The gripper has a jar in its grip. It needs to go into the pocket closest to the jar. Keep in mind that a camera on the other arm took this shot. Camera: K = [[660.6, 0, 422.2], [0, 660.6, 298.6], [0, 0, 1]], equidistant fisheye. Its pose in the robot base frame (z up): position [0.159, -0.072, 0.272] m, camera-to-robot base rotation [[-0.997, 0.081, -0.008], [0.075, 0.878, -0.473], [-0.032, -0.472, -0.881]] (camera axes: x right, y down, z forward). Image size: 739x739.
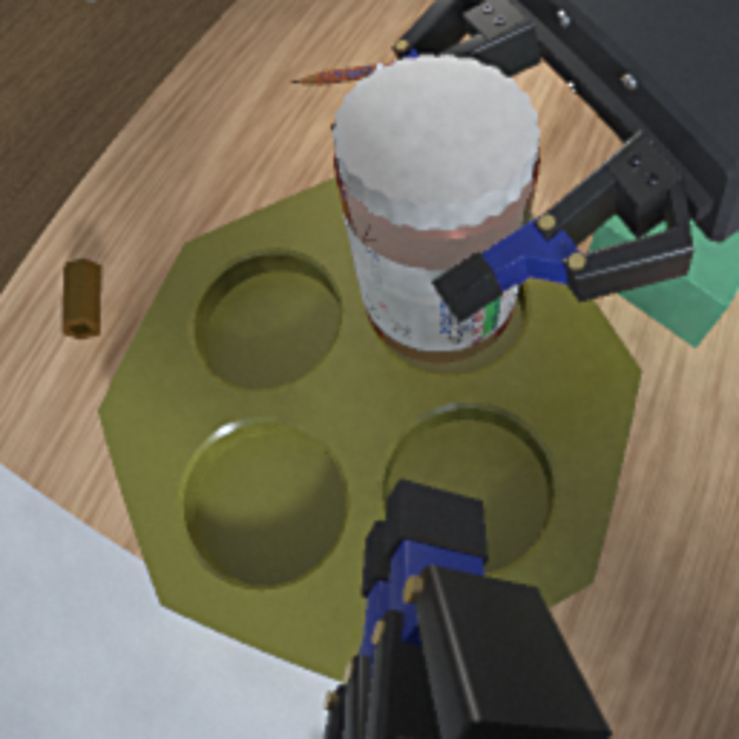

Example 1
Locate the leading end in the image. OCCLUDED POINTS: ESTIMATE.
(439, 295)

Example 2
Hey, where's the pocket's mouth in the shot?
(449, 301)

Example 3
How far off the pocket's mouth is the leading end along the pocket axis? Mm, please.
Hard to tell from this far: roughly 3 to 33 mm. A closer look would help.

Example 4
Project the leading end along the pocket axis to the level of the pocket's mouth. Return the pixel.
(439, 304)

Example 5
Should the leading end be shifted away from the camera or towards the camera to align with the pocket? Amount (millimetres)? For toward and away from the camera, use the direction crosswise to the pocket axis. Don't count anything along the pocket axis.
Away, 1.7 mm

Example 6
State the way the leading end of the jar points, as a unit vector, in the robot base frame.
[0.00, 0.00, -1.00]

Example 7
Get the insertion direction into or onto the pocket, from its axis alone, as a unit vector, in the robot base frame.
[0.00, 0.00, -1.00]

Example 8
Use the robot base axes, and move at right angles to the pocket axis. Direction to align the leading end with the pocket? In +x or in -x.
-x

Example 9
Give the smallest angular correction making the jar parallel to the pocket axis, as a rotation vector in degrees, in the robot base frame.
[0, 0, 0]
